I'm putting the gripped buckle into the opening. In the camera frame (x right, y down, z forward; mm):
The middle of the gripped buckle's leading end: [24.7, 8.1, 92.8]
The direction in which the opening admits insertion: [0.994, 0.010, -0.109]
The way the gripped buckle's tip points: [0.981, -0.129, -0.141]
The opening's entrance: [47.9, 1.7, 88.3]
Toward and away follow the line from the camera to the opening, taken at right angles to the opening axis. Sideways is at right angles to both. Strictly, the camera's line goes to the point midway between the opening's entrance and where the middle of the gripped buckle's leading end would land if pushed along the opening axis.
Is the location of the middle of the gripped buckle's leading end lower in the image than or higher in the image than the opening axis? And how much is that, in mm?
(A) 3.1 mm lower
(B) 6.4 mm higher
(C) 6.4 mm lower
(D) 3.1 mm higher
C
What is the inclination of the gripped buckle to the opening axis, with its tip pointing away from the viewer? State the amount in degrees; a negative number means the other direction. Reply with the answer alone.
-2
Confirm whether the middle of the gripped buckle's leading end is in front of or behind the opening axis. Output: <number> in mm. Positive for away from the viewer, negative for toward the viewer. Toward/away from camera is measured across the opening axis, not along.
2.3
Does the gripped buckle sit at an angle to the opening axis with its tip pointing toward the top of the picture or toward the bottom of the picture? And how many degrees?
8° up
